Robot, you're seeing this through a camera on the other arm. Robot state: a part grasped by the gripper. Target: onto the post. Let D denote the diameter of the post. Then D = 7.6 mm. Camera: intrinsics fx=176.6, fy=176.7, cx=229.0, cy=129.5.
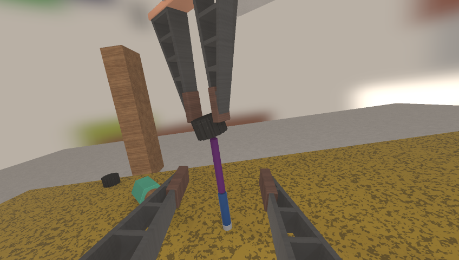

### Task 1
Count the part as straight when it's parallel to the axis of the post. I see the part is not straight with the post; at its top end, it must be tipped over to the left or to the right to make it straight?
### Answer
It must be tipped to the right.
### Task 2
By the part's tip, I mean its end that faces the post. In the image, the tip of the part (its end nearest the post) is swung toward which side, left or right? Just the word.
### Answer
right
